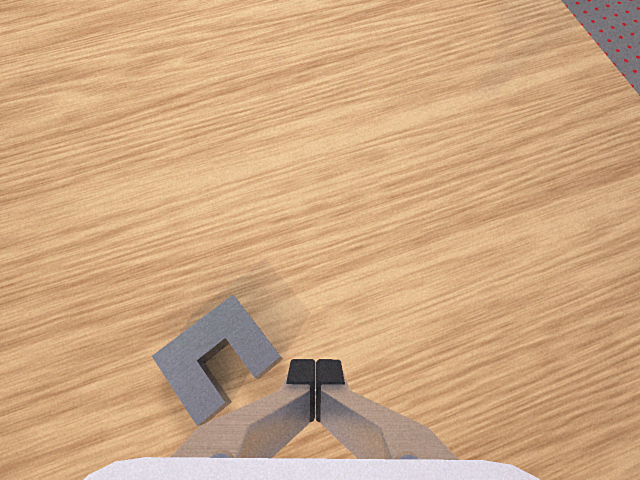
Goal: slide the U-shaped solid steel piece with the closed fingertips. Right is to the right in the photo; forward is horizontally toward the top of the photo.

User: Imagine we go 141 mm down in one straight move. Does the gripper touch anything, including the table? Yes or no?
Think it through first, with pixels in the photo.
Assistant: Path of the gripper's tip: (315, 377) to (315, 385)
Height above the table: 169 mm to 28 mm
Nothing is in the way.
Answer: No
